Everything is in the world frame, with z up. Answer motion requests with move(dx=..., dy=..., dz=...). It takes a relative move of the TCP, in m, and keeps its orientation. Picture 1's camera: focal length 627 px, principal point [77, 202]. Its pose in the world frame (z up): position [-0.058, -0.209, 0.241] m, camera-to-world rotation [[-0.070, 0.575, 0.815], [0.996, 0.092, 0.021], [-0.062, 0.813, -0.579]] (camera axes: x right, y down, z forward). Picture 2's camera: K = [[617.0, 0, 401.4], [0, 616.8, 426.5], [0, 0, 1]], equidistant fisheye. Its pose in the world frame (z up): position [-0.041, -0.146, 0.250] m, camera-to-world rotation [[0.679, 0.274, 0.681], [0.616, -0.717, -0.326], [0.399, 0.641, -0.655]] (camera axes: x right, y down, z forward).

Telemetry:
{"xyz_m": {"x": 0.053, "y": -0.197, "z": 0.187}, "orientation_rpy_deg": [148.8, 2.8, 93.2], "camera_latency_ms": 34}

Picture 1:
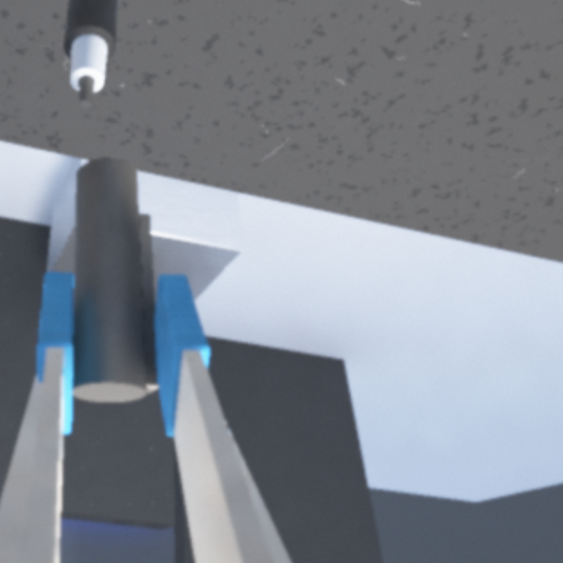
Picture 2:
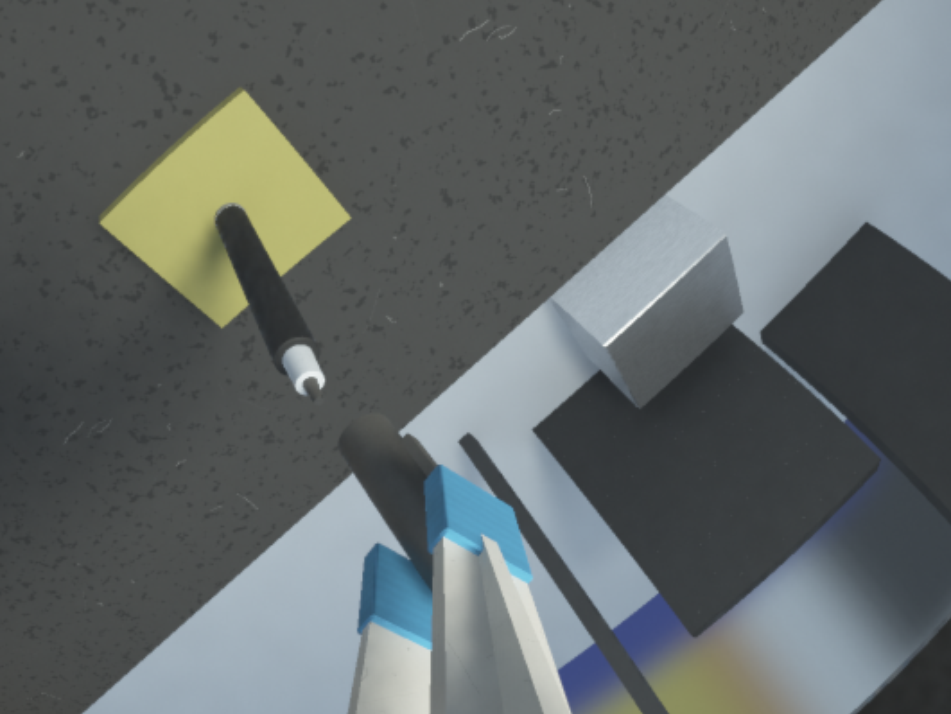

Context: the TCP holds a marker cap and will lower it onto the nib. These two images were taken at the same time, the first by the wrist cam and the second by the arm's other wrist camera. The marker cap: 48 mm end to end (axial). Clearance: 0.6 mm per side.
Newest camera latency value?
34 ms
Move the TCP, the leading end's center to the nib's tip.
move(dx=-0.001, dy=-0.006, dz=-0.020)
